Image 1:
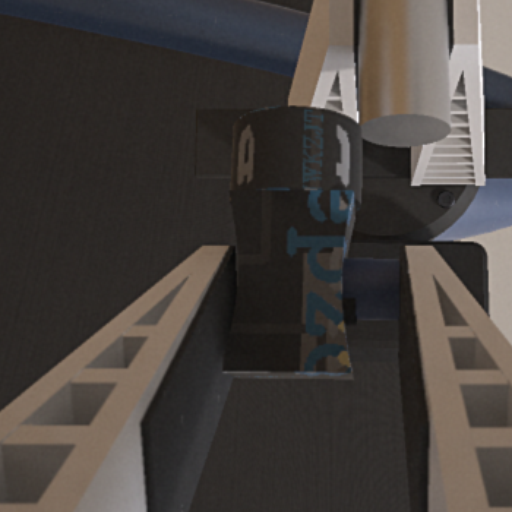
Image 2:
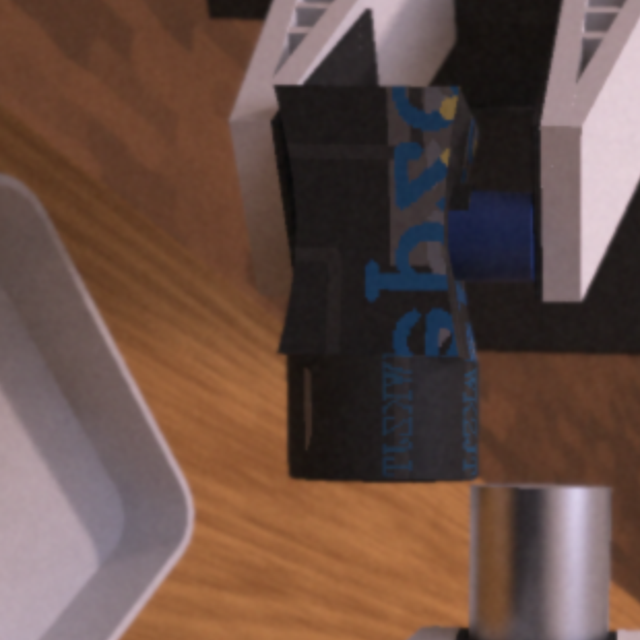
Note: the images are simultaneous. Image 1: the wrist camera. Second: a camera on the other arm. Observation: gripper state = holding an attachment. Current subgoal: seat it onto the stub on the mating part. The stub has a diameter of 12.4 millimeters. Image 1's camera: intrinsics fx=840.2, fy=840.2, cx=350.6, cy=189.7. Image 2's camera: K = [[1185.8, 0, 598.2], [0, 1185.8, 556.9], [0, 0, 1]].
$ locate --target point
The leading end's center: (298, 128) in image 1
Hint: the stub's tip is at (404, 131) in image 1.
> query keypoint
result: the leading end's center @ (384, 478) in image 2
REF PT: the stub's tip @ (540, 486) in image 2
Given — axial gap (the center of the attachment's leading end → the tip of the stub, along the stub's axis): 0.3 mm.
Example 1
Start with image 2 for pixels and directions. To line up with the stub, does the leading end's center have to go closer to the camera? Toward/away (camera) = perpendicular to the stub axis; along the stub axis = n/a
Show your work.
Image 2: leading end at (384, 478), stub at (540, 486)
Image 1: leading end at (298, 128), stub at (404, 131)
Let g be the gap along the axis, d the offset away from image 2's camera, and s the offset to the right in image 2
s ≈ -13.7 mm
In image 2 it looks 0.4 mm out along the axis: 1.0 g + 0.03 d = 0.4
In image 1 it looks -0.7 mm out along the axis: 0.94 g - 0.35 d - 0.03 s = -0.7
Solving: g = 0.3 mm, d = 3.9 mm
So: yes

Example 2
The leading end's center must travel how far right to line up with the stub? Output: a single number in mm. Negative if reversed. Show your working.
Leading end at (384, 478), stub at (540, 486)
Gap along the axis ≈ 0.3 mm
Pushed straight on, it lands at (384, 482)
Its miss has a component of 156.2 px left
Scale that way ≈ 11.39 px/mm
Offset = 156.2 / 11.39 = 13.7 mm
So: 13.7
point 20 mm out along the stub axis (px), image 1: (406, 279)
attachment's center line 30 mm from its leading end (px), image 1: (291, 360)
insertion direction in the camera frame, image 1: [0.01, -0.96, 0.29]
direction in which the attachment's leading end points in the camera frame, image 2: [-0.01, 0.99, 0.11]
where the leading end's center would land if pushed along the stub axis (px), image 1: (298, 125)
